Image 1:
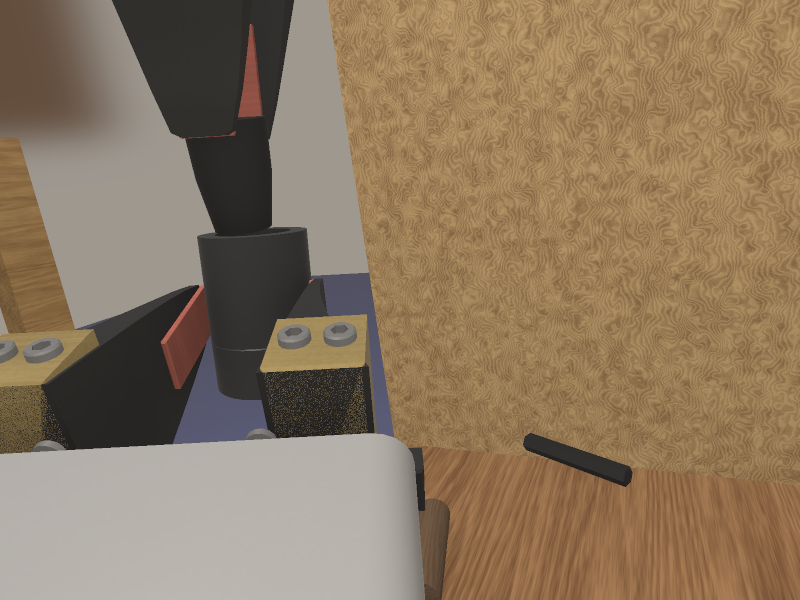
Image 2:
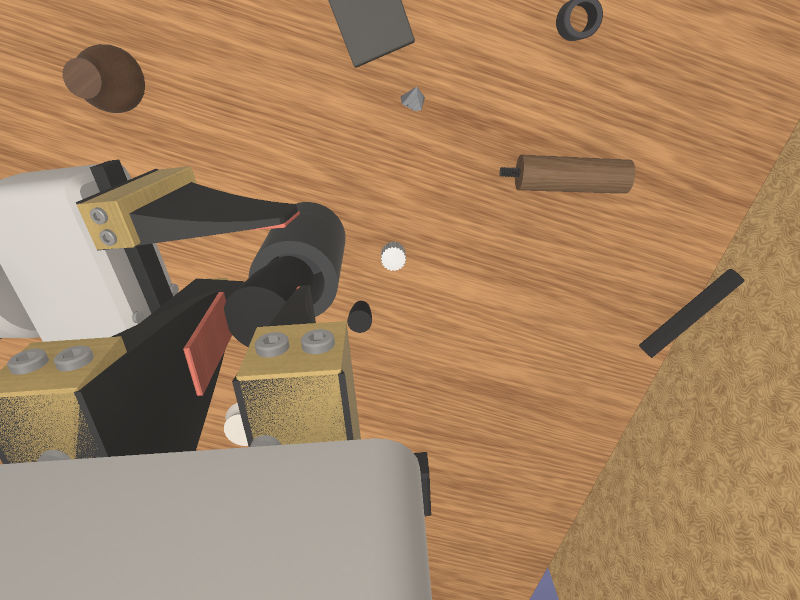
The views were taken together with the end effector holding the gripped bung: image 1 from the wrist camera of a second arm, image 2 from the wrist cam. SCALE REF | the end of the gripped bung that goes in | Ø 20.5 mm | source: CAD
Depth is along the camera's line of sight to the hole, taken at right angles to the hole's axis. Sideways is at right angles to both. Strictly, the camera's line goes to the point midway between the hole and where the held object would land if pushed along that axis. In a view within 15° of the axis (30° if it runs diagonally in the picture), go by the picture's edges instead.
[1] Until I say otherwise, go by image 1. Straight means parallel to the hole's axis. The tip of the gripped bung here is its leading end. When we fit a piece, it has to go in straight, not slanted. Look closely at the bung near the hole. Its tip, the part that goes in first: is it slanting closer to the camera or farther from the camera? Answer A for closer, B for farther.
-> B

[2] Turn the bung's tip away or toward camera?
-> toward

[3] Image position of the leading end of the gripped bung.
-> (244, 227)

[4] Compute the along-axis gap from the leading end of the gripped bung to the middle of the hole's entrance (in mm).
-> 1.4

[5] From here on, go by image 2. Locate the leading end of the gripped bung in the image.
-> (291, 277)

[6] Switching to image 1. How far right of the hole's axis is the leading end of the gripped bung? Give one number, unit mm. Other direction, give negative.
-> -2.4

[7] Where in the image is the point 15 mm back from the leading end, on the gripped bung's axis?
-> (234, 174)

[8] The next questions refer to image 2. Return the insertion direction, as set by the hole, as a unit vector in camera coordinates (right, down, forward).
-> [-0.03, -0.46, 0.89]

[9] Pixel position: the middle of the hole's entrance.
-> (293, 282)

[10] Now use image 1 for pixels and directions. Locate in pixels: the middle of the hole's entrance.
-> (253, 232)

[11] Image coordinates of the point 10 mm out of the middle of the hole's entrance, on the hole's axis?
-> (249, 196)

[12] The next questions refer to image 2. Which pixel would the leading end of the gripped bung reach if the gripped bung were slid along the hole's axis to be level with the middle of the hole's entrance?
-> (292, 275)

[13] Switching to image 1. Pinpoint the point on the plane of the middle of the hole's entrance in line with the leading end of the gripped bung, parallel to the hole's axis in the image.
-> (244, 232)

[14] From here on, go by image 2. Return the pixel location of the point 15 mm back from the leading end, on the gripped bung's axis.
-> (276, 297)

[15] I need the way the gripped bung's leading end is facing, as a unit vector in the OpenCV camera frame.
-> [0.13, -0.46, 0.88]

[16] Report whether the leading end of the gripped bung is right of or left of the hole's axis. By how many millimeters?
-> 1.2 mm left

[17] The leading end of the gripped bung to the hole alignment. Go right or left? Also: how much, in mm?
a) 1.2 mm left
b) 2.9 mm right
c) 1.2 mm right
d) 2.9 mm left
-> c
